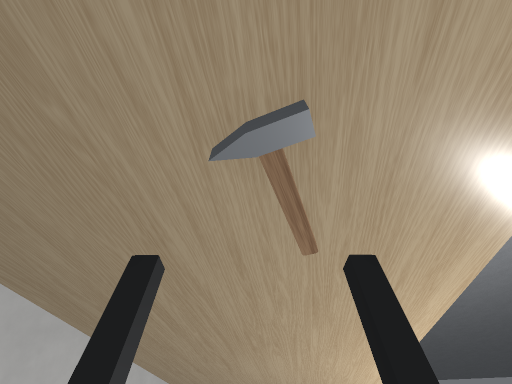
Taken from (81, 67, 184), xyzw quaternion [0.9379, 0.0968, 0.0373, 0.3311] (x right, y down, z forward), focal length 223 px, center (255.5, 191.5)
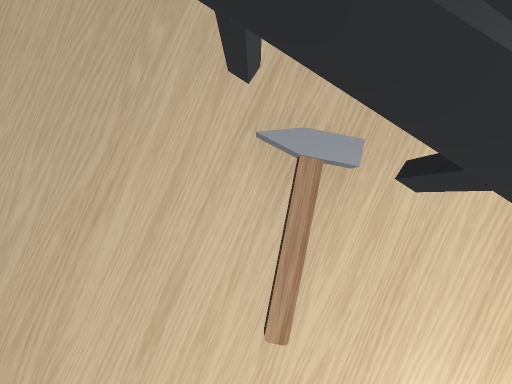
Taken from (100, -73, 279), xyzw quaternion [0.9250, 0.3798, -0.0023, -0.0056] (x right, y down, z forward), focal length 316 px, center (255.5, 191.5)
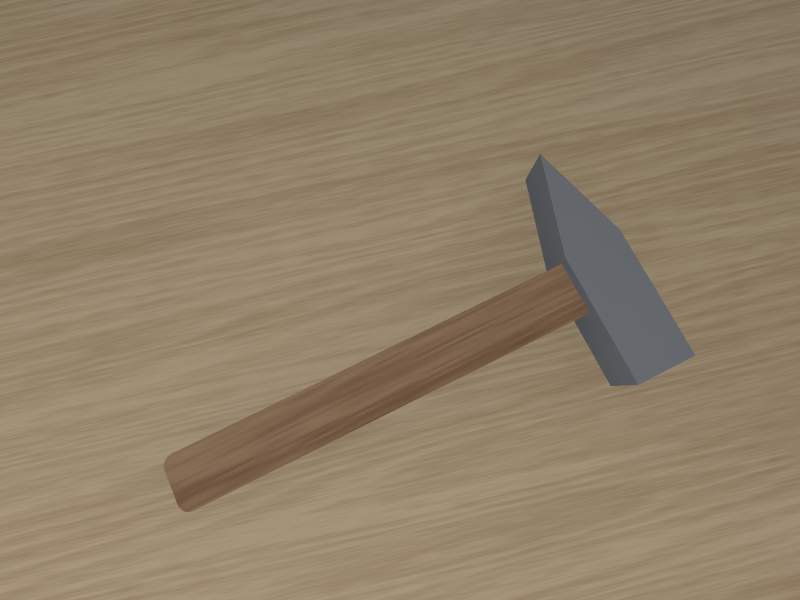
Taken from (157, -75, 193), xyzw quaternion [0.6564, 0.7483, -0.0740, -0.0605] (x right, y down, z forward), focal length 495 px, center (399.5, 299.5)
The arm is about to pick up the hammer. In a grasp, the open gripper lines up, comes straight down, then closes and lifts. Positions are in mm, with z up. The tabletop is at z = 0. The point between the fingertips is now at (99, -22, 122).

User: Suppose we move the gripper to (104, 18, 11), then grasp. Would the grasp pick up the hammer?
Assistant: No

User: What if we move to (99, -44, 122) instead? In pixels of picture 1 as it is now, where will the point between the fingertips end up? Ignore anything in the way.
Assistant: (245, 284)

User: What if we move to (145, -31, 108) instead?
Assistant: (329, 255)

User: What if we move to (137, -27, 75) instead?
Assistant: (307, 209)

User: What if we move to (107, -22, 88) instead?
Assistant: (267, 211)

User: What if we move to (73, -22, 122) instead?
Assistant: (197, 253)

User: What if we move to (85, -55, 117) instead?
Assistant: (218, 282)

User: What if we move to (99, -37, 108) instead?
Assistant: (249, 253)
